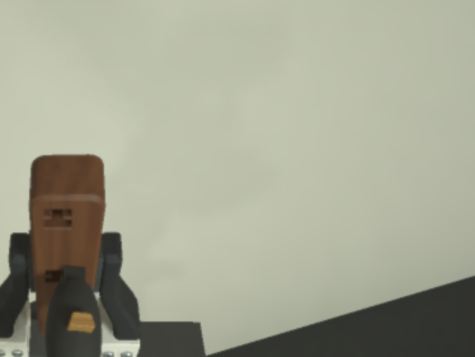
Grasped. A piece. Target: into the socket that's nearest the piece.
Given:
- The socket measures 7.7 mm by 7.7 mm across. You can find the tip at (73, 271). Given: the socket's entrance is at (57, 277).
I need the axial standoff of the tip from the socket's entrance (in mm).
0.1 mm

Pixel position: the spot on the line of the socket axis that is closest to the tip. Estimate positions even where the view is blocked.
(57, 277)

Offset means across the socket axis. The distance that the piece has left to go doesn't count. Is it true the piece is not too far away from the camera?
Yes

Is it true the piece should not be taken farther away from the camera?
No

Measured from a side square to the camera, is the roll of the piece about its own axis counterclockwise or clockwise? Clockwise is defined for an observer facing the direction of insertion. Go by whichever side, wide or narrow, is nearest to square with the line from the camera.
Clockwise

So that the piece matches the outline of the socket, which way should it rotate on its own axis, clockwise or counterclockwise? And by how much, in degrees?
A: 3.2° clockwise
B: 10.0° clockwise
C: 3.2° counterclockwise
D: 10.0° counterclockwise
D

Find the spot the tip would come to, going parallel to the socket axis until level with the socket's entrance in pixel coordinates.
(73, 271)
